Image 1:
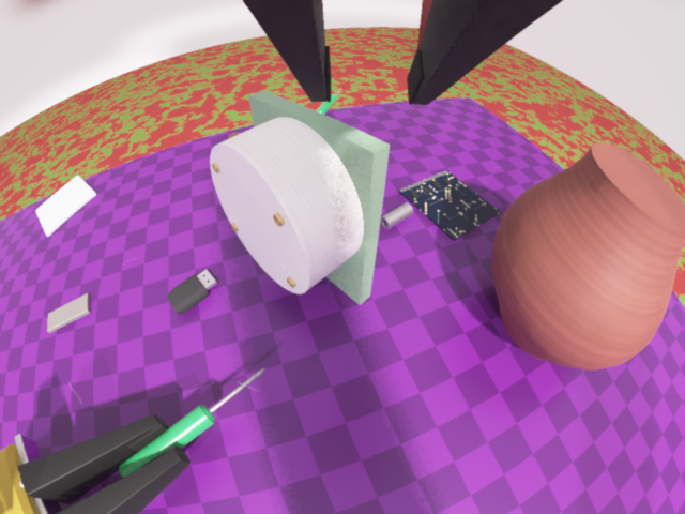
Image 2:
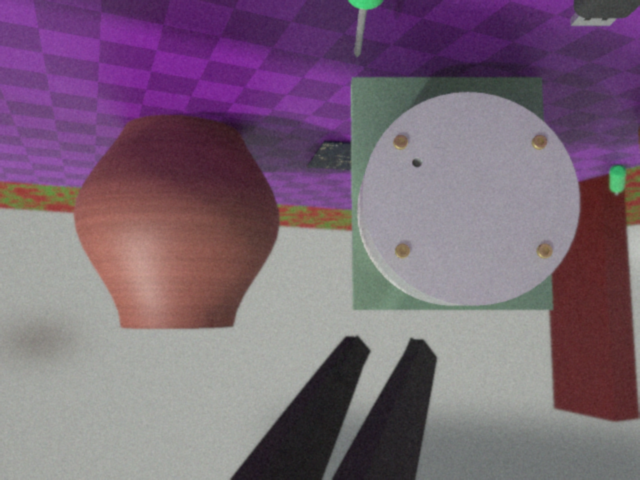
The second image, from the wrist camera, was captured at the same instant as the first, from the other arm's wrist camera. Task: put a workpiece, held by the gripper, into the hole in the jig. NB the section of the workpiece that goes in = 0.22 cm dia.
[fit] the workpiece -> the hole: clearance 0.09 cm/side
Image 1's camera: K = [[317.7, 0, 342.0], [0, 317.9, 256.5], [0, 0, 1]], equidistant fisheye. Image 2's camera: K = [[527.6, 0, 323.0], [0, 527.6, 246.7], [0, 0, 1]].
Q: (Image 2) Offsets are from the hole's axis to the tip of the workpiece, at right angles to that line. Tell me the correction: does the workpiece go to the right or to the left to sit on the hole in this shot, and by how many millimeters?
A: To the right, 33.4 millimeters
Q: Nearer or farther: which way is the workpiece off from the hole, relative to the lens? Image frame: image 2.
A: Farther
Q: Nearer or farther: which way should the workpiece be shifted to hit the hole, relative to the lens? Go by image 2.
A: Nearer
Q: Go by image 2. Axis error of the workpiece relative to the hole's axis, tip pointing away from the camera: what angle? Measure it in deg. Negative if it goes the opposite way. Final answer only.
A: 0
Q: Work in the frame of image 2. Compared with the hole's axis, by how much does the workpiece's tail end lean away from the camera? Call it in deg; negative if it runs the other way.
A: 0
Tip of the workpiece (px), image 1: (264,368)
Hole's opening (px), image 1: (282,264)
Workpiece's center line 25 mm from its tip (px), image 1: (226,399)
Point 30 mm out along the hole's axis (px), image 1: (233,299)
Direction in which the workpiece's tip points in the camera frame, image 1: [0.71, -0.54, 0.45]
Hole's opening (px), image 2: (417,162)
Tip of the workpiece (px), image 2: (356,56)
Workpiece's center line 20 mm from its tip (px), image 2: (361,25)
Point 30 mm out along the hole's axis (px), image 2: (432,138)
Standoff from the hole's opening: 37.7 mm
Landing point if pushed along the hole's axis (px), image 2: (350,100)
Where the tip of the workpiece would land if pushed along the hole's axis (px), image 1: (320,322)
